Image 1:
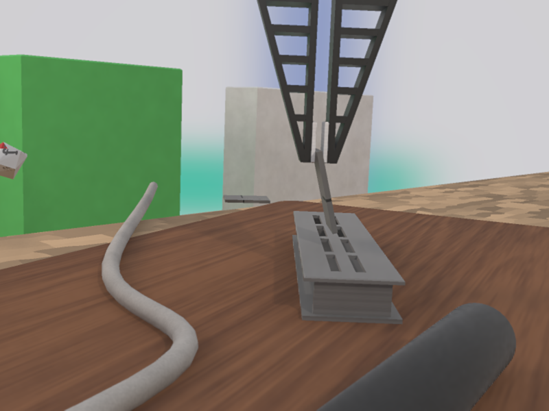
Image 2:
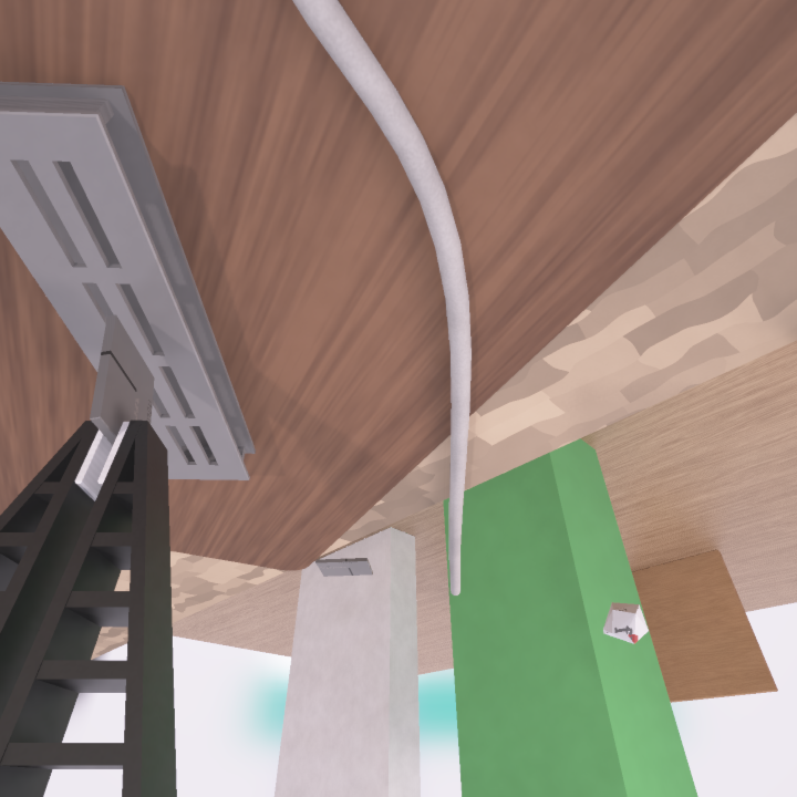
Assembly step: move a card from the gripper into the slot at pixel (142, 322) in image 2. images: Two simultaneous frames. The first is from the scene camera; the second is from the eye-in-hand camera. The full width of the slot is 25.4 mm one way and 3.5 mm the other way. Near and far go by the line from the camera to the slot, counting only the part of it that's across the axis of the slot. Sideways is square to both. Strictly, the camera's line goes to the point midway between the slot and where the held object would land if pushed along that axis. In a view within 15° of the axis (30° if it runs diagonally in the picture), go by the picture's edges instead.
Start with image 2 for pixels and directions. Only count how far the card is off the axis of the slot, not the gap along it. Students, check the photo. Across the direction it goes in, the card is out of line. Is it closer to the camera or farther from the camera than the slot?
Farther

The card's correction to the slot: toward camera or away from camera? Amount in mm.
Toward camera, 5 mm.

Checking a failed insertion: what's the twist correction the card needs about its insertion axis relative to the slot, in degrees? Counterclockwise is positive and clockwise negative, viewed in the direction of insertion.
-2°

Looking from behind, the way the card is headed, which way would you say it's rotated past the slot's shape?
Counterclockwise.

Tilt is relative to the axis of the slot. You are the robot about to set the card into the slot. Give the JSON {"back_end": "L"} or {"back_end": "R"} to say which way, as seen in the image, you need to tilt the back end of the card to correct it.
{"back_end": "L"}

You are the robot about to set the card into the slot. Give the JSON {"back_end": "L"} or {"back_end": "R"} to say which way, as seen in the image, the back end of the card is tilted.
{"back_end": "R"}
